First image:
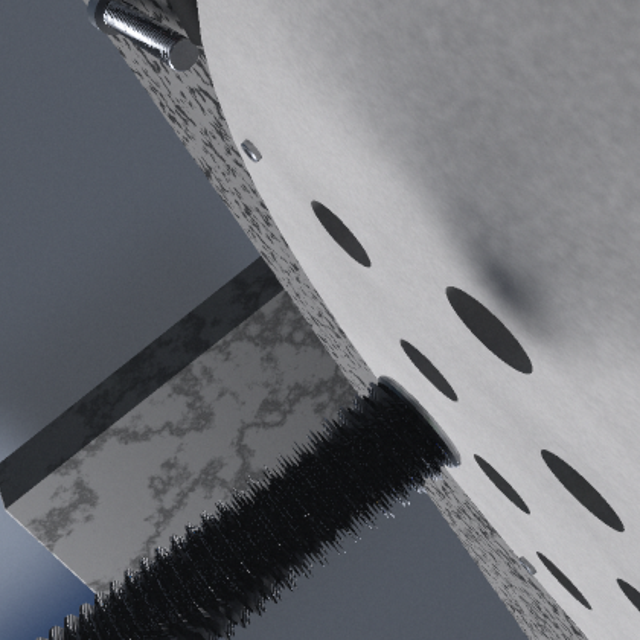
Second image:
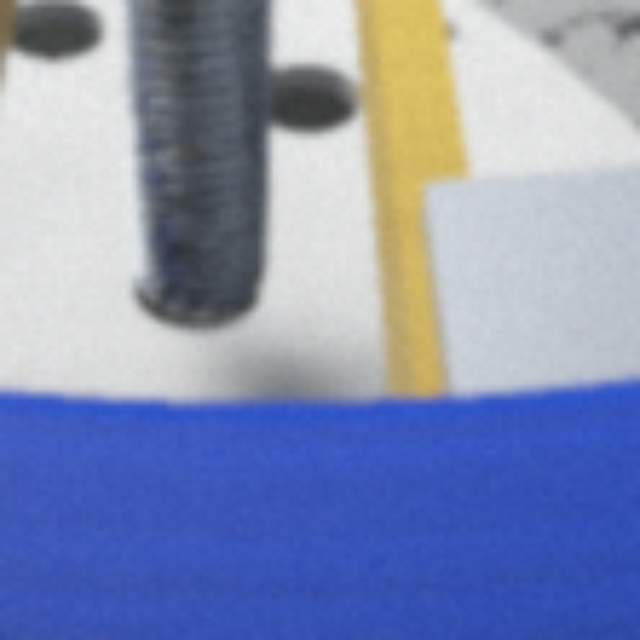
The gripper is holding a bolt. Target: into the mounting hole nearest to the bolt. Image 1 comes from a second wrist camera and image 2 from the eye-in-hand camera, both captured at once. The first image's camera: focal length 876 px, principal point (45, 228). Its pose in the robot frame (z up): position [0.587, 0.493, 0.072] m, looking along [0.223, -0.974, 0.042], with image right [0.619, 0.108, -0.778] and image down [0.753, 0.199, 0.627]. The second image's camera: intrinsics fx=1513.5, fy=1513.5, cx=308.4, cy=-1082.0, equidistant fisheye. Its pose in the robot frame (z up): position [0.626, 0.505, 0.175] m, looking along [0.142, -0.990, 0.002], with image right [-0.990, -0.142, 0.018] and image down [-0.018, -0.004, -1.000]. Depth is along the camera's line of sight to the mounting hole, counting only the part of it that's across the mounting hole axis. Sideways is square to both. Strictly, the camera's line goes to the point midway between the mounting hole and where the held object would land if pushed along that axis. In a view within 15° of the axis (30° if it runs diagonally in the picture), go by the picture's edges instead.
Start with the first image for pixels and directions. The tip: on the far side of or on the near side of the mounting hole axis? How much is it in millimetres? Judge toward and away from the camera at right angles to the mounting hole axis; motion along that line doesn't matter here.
near side, 8 mm

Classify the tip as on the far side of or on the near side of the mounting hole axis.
near side

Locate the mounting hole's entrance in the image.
(487, 329)

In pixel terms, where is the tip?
(422, 417)

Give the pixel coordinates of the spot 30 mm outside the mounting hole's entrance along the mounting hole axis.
(280, 490)

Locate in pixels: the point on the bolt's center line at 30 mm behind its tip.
(197, 588)

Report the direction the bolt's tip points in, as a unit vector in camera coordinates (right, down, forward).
[0.78, -0.62, -0.04]

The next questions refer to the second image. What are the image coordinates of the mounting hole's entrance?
(197, 285)

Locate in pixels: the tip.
(200, 269)

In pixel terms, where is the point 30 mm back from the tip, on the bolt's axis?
(197, 48)

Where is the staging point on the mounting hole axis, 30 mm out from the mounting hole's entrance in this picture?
(191, 90)

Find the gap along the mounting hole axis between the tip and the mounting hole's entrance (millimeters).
13 mm

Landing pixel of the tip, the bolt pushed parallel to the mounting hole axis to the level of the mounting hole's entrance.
(203, 348)

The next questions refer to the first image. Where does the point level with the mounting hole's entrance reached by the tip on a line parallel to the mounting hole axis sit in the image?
(523, 338)
